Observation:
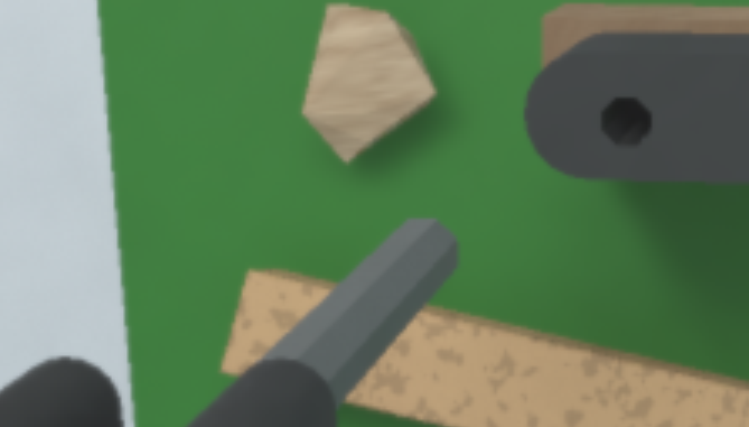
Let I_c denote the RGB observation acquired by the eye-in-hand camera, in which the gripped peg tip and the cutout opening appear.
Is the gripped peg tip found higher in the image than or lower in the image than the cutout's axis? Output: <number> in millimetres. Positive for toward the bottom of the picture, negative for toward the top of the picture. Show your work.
Tip at (423, 252), cutout at (626, 122)
Gap along the axis ≈ 78.4 mm
Pushed straight in, it lands at (572, 113)
Its miss has a component of 8.1 px toward the top of the picture
Scale that way ≈ 6.37 px/mm
Offset = 8.1 / 6.37 = 1.3 mm
=> -1.3
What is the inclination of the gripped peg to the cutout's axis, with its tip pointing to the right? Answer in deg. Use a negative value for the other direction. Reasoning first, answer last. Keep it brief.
Tip at (423, 252)
30 mm back along its center line: (328, 352)
If it were straight, that would be at (321, 347)
The difference has a component of 6.9 px to the right
At about 11.4 px/mm, that's 6.9 / 11.4 = 0.6 mm
Its back end leans asin(0.6 / 30) = 1° that way, so its tip points to the left
=> -1
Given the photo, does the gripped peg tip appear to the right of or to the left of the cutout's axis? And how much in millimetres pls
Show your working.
Tip at (423, 252), cutout at (626, 122)
Gap along the axis ≈ 78.4 mm
Pushed straight in, it lands at (572, 113)
Its miss has a component of 53.3 px to the left
Scale that way ≈ 6.42 px/mm
Offset = 53.3 / 6.42 = 8.3 mm
=> 8.3 mm left
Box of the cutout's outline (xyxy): [601, 97, 650, 146]
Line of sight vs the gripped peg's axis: 22 degrees
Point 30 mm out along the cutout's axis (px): (589, 164)
